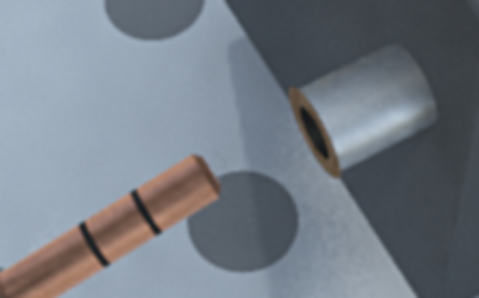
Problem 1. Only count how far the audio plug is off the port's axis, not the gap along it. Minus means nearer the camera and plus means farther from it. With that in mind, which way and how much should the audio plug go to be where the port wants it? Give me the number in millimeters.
-17.3 mm
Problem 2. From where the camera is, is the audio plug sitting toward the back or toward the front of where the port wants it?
back
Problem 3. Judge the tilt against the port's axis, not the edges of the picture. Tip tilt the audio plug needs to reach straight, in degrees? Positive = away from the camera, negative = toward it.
+11°
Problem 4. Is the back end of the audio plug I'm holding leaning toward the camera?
No.
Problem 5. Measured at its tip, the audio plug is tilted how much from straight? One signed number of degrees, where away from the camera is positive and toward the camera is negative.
-11°
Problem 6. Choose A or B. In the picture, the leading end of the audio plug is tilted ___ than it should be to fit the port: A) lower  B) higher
B
